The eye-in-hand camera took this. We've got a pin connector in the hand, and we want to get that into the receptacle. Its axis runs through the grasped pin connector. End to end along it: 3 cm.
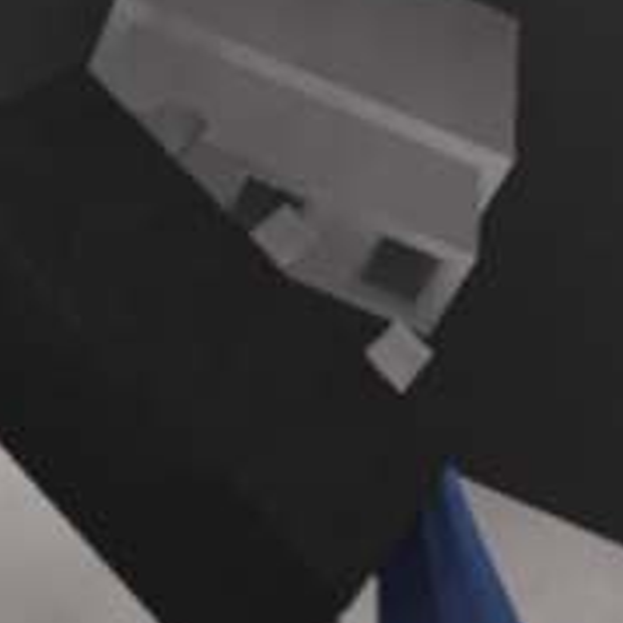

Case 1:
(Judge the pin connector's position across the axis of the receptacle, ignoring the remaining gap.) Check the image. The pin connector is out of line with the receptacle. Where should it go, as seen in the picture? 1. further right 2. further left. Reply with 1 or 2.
2

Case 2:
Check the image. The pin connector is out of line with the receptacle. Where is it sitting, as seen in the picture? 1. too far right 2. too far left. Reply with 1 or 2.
1

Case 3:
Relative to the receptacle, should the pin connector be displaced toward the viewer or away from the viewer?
Away from the viewer

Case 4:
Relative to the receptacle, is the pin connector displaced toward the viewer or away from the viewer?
Toward the viewer

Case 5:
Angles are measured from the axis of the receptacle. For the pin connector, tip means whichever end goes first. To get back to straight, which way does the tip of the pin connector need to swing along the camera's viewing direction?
Toward the camera

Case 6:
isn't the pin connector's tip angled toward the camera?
no

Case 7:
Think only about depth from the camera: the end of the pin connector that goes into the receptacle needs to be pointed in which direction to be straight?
Toward the camera

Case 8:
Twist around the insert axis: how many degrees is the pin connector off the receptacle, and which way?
13.3°, clockwise

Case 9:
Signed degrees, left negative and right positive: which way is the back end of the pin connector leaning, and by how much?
-19.8°
